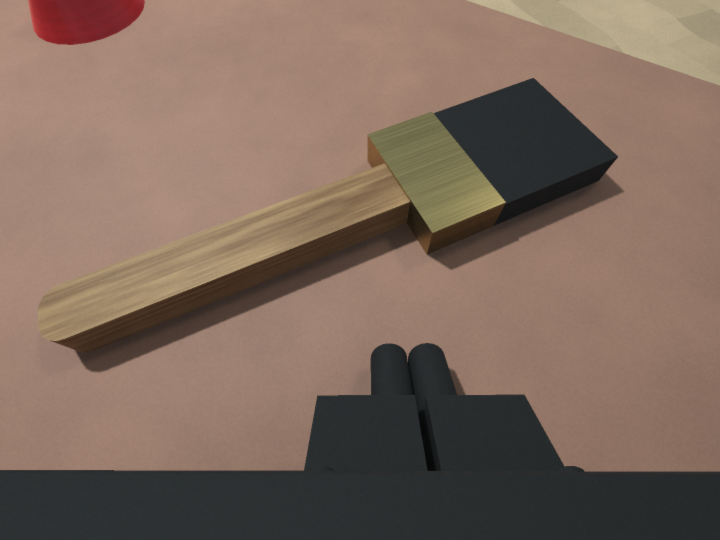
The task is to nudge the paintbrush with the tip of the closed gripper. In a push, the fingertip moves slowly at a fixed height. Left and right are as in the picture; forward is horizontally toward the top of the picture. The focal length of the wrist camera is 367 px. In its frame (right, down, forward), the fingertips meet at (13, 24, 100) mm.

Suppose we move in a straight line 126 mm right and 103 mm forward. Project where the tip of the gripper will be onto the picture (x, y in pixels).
(712, 93)

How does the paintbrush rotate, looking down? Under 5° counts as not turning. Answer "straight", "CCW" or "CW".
straight

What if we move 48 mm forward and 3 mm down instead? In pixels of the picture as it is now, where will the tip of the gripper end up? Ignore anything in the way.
(398, 219)

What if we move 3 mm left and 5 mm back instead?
(395, 376)
